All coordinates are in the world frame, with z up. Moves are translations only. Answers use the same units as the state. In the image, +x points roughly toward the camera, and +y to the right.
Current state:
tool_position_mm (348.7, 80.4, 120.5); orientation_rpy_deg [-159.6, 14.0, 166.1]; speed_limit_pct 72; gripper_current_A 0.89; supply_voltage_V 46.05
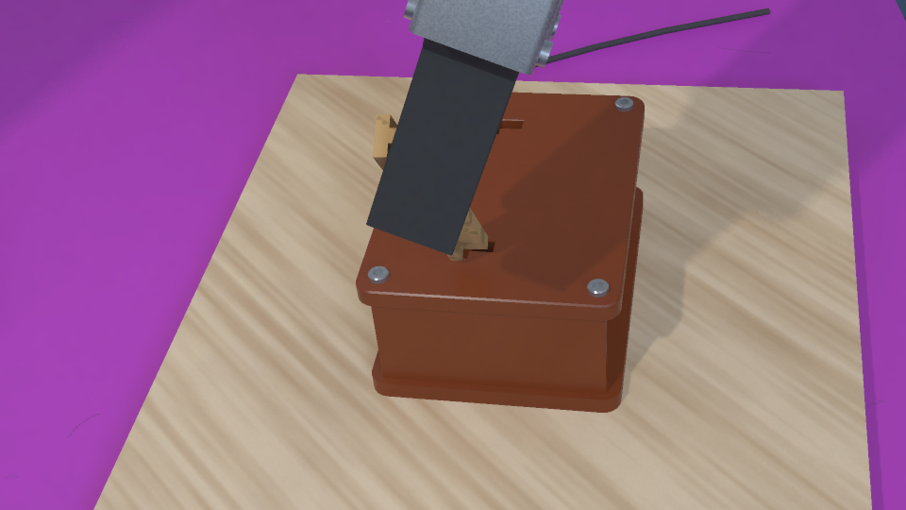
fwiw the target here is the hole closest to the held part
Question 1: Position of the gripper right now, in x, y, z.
(348.7, 80.4, 120.5)

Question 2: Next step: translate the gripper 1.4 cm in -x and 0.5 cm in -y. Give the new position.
(334.7, 75.4, 120.5)
